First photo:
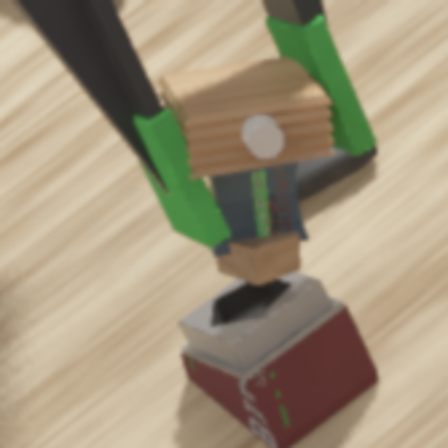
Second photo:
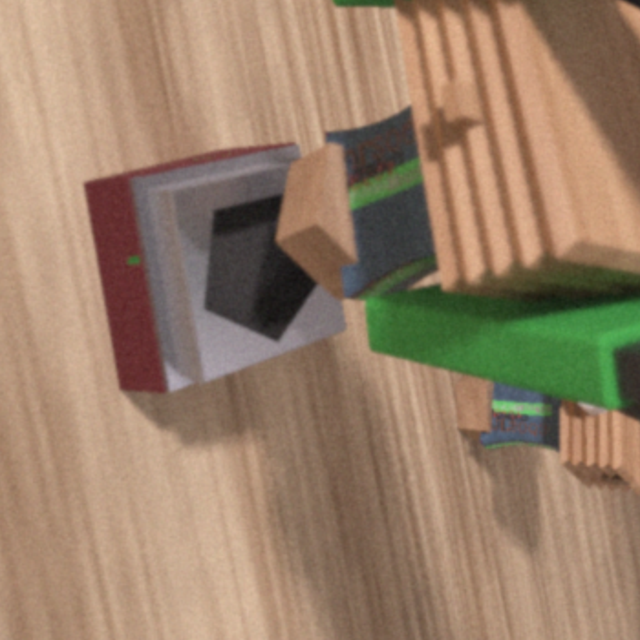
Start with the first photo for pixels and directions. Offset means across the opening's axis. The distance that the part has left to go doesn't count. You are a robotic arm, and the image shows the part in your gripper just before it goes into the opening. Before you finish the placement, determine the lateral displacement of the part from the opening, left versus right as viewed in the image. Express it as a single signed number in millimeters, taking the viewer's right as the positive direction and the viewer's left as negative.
+7 mm
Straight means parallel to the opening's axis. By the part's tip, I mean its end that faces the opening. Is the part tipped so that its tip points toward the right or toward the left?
Its tip points toward the left.
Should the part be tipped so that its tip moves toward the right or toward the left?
Its tip should move toward the right.
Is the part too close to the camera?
Yes.
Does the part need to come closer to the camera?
No.
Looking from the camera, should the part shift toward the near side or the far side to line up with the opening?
Far side
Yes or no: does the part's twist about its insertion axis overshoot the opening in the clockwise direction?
Yes
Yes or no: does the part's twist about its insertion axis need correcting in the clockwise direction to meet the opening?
No
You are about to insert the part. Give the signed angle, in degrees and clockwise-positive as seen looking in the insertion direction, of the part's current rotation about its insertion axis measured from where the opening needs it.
+19.4°
